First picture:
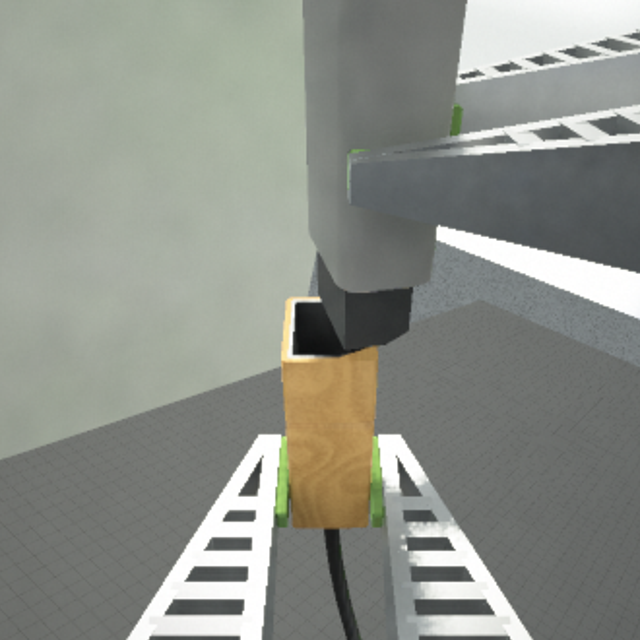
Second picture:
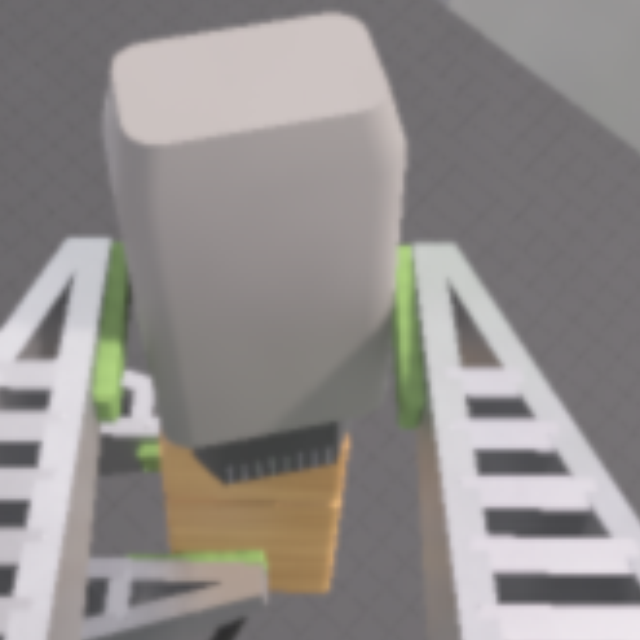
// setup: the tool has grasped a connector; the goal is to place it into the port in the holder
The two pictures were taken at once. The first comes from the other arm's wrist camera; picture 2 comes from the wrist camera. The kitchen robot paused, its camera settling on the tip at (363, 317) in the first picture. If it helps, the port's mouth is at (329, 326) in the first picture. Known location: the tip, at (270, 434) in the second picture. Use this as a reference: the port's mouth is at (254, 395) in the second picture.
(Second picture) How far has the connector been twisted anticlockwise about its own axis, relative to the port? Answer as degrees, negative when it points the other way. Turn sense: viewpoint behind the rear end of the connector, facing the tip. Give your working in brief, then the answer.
Across its tip, its midline runs from (191, 449) to (348, 419)
Matched to the port, that would run from (190, 433) to (350, 434)
So it's rolled about 13° anticlockwise
Answer: 13

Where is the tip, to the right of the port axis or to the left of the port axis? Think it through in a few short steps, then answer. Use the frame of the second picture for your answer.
Tip at (270, 434), port at (254, 395)
Gap along the axis ≈ 0.7 mm
Pushed straight in, it lands at (270, 437)
Its miss has a component of 16.2 px to the right
Scale that way ≈ 8.58 px/mm
Offset = 16.2 / 8.58 = 1.9 mm
Answer: right

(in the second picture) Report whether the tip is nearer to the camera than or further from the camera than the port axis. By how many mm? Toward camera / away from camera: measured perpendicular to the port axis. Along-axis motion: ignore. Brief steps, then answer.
The second picture: tip at (270, 434), port at (254, 395)
The first picture: tip at (363, 317), port at (329, 326)
Let g be the gap along the axis, d the offset away from the second picture's camera, and s the offset to the right in the second picture
s ≈ 1.9 mm
In the second picture it looks -4.4 mm out along the axis: 0.57 g + 0.82 d - 0.01 s = -4.4
In the first picture it looks 1.5 mm out along the axis: 0.89 g - 0.01 d + 0.47 s = 1.5
Solving: g = 0.6 mm, d = -5.8 mm
Answer: nearer, 5.8 mm
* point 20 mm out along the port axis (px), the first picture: (328, 198)
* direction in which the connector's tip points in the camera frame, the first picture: [0.00, 0.72, 0.70]
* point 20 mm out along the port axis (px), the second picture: (256, 285)
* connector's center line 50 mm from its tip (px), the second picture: (248, 92)
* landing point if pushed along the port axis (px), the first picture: (363, 320)
